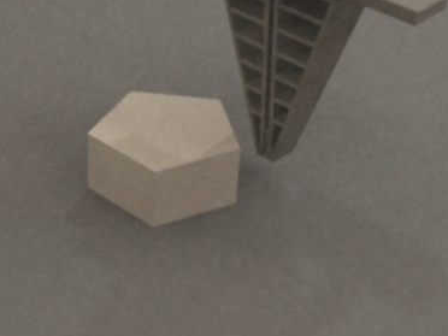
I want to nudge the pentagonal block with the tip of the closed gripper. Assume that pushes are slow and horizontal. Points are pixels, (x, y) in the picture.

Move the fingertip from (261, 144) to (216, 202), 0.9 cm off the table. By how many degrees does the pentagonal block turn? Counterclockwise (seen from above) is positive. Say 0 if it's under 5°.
-30
